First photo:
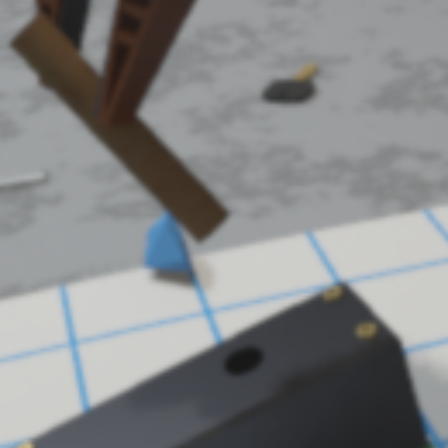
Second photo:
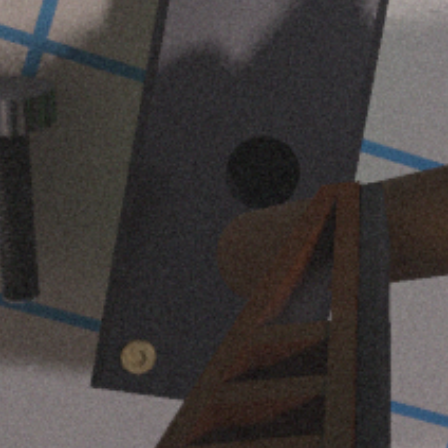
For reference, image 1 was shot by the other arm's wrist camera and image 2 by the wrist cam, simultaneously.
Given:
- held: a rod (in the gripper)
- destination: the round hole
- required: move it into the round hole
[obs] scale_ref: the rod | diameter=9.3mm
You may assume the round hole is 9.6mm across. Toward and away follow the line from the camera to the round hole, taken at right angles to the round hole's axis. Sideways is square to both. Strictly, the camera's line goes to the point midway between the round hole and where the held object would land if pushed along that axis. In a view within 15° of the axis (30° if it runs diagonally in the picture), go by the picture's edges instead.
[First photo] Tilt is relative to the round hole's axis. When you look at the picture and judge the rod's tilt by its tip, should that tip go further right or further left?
The tip should go further left.
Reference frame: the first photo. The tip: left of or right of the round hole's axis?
Right
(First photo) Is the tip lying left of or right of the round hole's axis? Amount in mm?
Right, 4.2 mm
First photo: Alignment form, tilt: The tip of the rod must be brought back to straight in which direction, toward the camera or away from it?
The tip must be brought back 23° away from the camera.
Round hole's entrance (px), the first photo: [243, 360]
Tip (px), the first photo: [214, 228]
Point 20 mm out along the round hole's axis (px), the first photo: [216, 291]
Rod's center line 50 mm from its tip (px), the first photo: [47, 53]
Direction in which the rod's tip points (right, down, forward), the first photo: [0.63, 0.68, 0.37]
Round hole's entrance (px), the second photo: [262, 172]
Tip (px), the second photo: [256, 255]
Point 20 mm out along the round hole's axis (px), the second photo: [265, 196]
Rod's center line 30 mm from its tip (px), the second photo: [420, 225]
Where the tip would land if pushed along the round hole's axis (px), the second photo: [253, 203]
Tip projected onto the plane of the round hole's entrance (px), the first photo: [260, 353]
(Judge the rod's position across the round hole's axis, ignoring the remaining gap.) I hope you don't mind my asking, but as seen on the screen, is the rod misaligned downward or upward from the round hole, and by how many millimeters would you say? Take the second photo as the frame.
Downward, 4.0 mm
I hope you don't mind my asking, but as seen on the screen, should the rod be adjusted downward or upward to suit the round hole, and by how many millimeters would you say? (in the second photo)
Upward, 4.0 mm
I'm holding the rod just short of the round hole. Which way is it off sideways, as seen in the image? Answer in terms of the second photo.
Left.
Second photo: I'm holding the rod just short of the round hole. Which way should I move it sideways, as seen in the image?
Right.
